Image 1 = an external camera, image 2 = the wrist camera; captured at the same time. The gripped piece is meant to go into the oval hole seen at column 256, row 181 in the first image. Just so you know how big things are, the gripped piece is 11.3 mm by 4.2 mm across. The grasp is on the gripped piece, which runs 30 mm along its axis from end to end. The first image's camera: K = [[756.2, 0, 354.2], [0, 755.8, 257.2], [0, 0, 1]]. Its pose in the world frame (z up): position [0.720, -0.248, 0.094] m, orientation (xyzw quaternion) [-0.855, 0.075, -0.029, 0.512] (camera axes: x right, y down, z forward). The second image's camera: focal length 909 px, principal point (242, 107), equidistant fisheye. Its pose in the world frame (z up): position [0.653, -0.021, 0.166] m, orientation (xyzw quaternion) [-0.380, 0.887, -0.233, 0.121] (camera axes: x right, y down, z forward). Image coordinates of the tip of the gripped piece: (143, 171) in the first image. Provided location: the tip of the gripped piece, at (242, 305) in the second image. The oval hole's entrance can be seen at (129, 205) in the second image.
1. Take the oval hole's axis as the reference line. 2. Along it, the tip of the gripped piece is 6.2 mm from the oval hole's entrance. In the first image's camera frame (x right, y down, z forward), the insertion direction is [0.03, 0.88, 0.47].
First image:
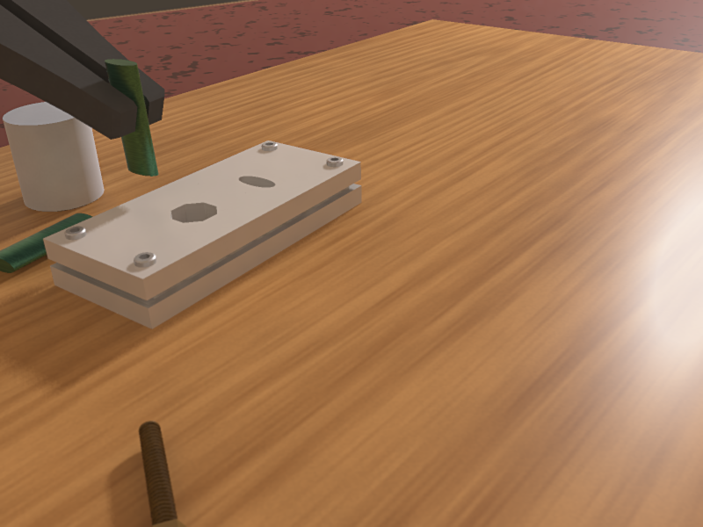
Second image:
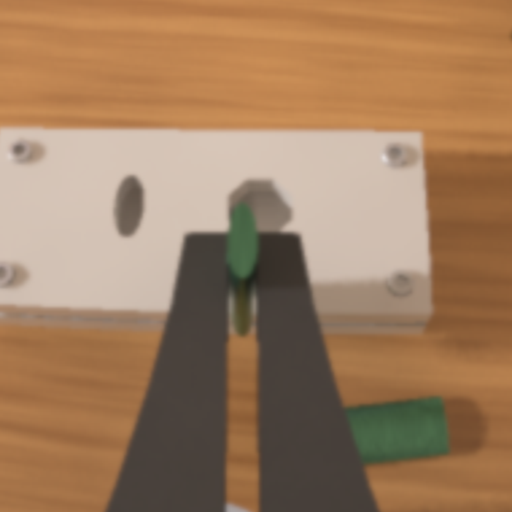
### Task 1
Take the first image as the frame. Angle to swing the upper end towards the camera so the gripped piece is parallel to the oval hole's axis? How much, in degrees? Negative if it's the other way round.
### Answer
-1
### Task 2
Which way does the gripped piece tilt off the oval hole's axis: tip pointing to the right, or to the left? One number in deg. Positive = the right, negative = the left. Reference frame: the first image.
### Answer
2
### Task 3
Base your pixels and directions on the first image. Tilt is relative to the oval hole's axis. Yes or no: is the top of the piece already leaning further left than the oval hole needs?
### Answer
yes
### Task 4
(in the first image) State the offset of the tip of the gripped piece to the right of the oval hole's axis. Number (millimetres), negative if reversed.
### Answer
-30.3
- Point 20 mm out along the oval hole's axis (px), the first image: (250, 112)
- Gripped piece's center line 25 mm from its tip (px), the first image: (124, 81)
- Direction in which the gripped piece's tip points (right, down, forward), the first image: [0.05, 0.86, 0.50]
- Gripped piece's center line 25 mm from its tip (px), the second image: (242, 252)
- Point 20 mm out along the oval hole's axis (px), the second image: (111, 156)
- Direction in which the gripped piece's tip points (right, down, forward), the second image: [0.00, 0.50, 0.86]
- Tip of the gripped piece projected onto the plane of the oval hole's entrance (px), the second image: (243, 316)
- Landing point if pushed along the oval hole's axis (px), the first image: (146, 192)
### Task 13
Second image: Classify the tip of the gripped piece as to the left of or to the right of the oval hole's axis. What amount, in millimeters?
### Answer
Right, 14.7 mm
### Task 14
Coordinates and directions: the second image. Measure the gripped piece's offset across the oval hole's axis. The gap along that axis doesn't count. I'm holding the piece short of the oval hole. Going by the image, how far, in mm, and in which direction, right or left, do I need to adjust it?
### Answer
14.7 mm, left
